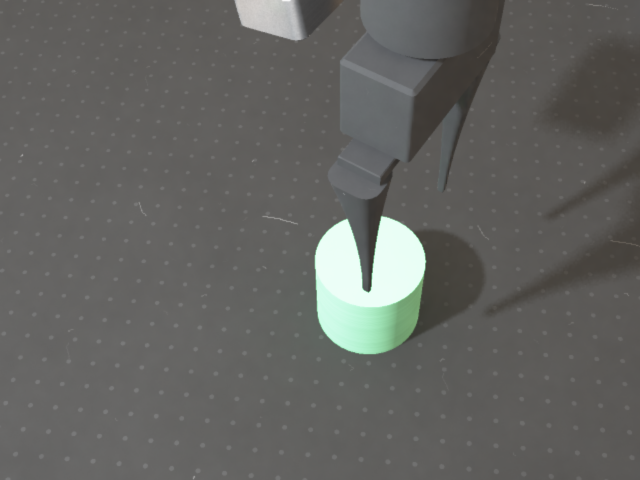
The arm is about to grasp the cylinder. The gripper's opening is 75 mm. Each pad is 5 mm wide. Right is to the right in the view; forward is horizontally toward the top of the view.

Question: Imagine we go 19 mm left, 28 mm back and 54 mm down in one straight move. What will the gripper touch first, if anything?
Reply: The cylinder
